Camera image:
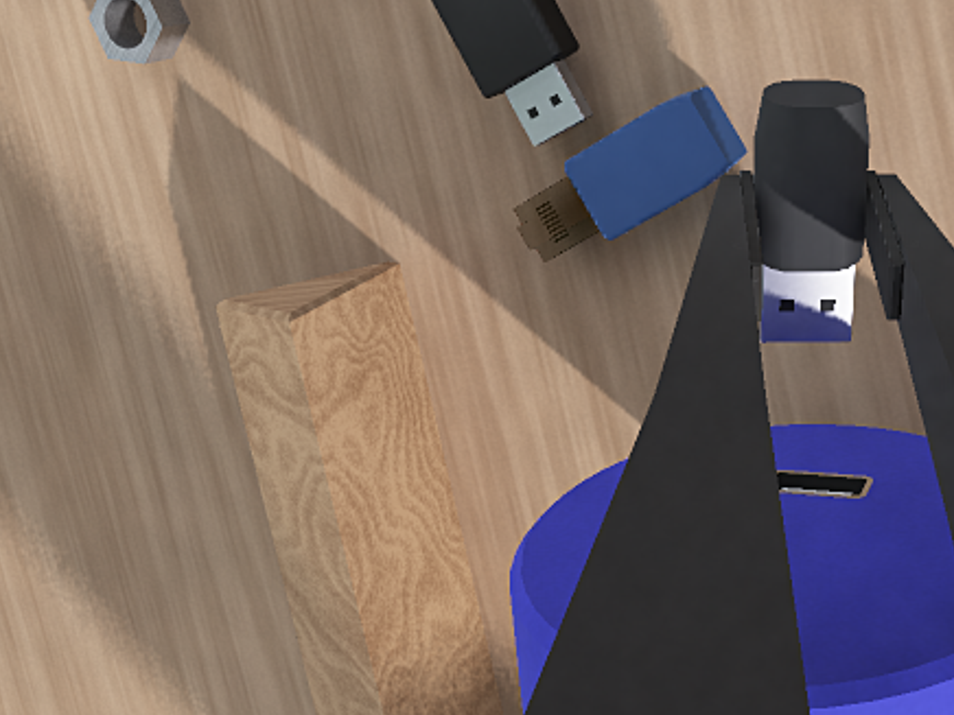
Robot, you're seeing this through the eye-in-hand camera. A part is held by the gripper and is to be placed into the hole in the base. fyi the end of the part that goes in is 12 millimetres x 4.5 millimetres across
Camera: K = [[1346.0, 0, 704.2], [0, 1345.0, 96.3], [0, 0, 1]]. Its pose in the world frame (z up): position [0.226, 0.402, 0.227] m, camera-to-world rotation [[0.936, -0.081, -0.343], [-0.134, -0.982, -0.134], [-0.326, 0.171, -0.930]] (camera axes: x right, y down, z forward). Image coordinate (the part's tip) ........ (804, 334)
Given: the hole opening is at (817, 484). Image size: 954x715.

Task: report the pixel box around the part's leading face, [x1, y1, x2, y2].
[758, 324, 851, 343]

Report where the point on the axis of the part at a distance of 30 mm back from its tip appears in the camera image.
(812, 126)

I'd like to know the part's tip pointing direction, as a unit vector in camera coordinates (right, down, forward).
[0.00, 0.92, 0.38]

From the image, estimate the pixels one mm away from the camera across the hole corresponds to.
3.3

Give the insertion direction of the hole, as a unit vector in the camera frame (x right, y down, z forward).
[0.08, 0.98, 0.15]

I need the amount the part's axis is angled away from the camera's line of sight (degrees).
58°

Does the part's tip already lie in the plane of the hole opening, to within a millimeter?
No

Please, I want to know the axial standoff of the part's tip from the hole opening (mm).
20.8 mm

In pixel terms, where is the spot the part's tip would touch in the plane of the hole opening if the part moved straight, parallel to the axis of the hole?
(814, 482)

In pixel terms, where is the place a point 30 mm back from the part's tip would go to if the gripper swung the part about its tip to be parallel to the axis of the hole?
(789, 111)

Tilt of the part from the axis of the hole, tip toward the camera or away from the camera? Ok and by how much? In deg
Away, 13°

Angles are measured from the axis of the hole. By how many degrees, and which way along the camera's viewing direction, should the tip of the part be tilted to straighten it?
13° toward the camera

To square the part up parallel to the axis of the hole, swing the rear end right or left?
Left

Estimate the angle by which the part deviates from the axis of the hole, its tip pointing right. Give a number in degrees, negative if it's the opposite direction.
-5

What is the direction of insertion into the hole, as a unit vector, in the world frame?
[-0.06, -1.00, 0.00]

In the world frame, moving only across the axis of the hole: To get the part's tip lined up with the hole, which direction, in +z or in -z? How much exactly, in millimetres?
+z, 0.5 mm

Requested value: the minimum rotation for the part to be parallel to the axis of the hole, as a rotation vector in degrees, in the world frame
[-11, 1, 9]

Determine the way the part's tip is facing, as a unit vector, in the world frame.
[-0.21, -0.96, -0.19]

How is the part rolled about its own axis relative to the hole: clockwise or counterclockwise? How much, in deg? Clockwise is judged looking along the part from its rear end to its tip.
Counterclockwise, 20°

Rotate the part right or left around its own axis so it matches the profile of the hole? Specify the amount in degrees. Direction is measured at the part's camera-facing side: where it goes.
Left, 20°

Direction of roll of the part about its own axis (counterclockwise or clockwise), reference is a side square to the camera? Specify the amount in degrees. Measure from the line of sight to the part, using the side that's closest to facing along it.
Counterclockwise, 6°
